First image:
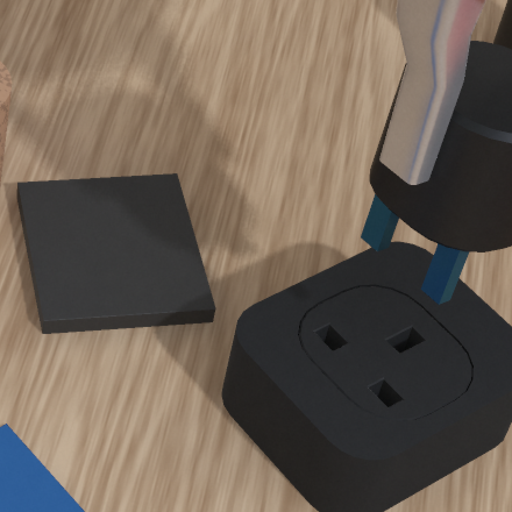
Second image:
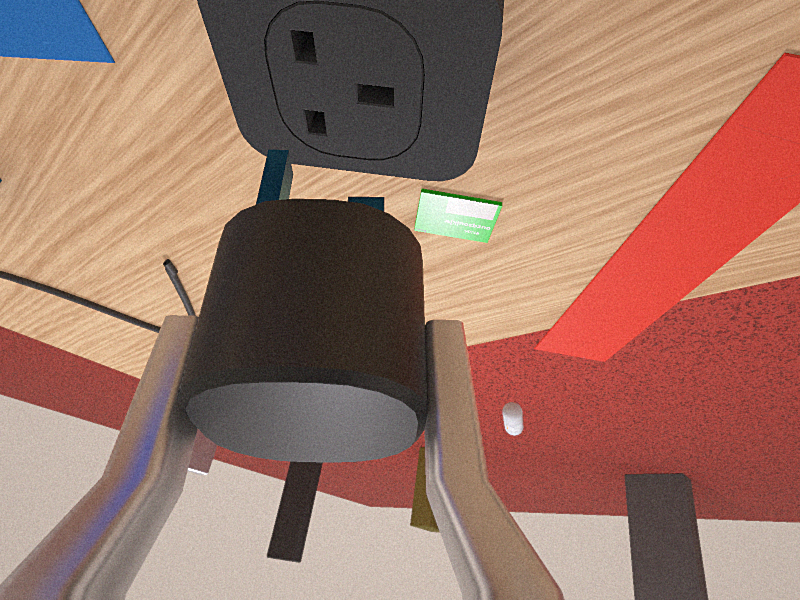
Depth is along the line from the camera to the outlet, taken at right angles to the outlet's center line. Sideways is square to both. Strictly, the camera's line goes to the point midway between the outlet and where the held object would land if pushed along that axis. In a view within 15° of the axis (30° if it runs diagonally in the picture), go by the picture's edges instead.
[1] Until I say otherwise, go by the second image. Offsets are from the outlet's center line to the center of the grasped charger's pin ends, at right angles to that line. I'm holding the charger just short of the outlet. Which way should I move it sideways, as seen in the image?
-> Left.
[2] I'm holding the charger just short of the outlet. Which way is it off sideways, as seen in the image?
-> Right.
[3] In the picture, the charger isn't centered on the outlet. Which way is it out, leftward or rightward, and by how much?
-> Rightward, 4.1 mm
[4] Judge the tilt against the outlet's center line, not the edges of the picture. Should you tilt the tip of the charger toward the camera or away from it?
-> toward
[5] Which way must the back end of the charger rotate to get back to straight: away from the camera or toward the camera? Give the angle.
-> Away from the camera, 6°
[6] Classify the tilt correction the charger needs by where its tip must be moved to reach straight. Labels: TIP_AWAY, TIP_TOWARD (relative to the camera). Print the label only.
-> TIP_TOWARD
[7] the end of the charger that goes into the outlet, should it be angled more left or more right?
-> right
